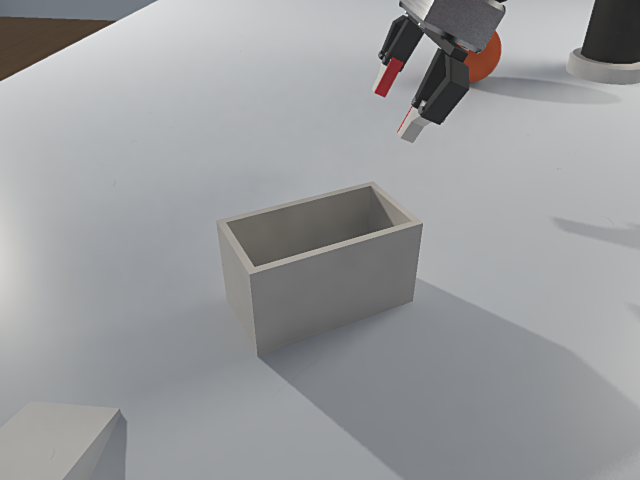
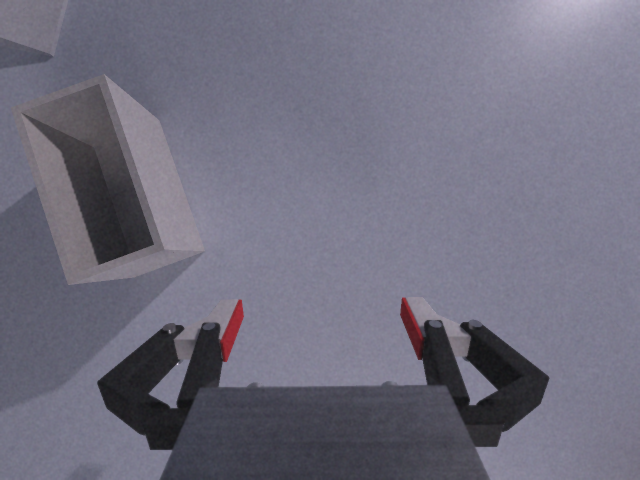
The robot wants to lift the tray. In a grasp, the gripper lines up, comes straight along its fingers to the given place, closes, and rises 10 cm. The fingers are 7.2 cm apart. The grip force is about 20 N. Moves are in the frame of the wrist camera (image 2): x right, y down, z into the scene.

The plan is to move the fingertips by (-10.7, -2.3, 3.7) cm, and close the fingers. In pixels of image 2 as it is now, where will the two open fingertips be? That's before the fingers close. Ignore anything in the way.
(73, 253) and (198, 252)

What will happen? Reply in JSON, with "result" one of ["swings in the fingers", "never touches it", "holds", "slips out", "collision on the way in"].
{"result": "holds"}
